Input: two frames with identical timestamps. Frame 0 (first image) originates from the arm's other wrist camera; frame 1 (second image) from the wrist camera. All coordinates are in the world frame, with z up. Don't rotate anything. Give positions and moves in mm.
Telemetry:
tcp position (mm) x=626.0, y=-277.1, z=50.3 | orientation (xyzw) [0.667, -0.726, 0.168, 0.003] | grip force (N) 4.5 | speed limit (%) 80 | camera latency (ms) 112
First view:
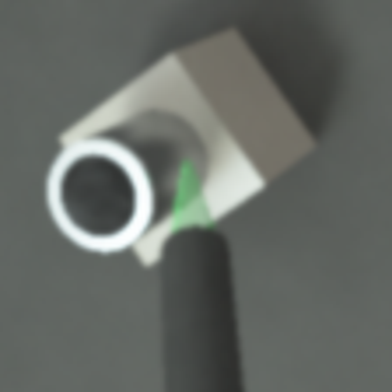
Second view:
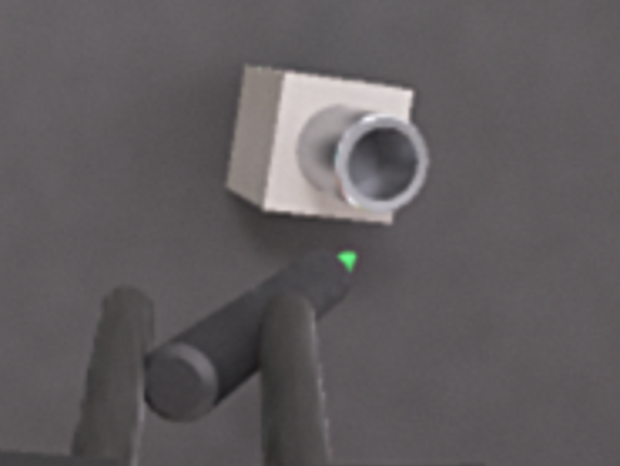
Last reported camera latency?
112 ms
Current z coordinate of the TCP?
50.3
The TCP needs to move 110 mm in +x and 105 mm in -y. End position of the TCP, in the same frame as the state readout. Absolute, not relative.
x=736.0, y=-382.1, z=50.3
